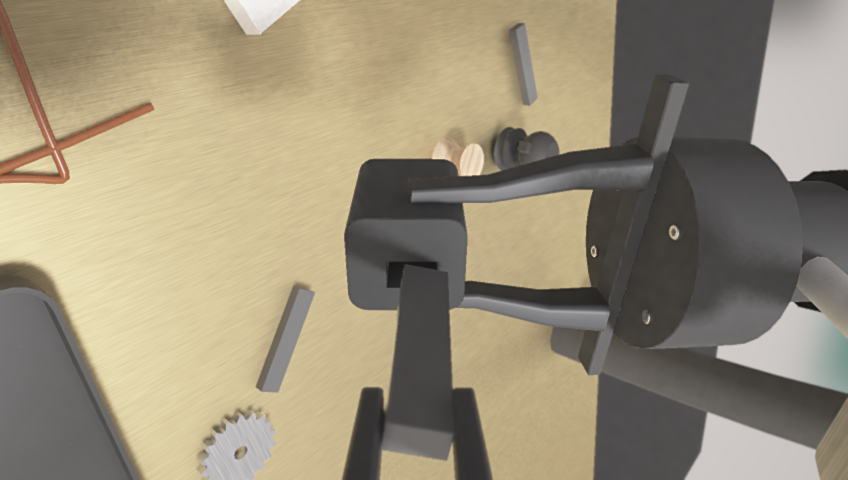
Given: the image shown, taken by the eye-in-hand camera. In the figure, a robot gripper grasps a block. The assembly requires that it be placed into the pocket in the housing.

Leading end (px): [424, 278]
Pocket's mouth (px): [412, 274]
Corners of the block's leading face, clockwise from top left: [404, 263], [448, 271], [443, 292], [400, 284]
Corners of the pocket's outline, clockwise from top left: [385, 261], [438, 261], [437, 288], [386, 288]
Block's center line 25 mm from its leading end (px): [422, 318]
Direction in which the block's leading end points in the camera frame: [0.02, -0.40, 0.92]
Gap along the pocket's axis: 0.0037 m
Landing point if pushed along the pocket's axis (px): [424, 271]
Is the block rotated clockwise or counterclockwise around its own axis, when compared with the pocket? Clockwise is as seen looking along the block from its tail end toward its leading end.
Clockwise
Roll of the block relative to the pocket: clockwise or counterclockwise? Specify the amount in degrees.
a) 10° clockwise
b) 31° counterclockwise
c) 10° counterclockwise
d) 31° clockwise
a
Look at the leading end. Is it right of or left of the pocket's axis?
Right
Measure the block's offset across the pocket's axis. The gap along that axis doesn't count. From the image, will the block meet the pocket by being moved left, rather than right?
Yes
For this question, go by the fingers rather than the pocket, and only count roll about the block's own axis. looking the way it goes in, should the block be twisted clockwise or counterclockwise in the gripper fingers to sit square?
counterclockwise
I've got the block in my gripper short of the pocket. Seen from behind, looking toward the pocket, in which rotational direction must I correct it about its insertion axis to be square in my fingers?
Counter-clockwise
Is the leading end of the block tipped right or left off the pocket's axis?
Right
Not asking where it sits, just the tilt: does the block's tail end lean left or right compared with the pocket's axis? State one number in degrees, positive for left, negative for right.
2
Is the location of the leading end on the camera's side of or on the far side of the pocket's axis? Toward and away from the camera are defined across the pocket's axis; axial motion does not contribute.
Camera's side
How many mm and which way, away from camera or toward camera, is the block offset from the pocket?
1.3 mm toward the camera.
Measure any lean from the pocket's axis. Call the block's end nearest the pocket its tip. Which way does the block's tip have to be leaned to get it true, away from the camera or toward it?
Toward
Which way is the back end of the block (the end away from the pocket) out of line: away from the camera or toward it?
Toward it
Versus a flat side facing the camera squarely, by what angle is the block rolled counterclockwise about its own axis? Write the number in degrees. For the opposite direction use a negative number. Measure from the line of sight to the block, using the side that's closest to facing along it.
-9
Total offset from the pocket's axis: 0.0041 m
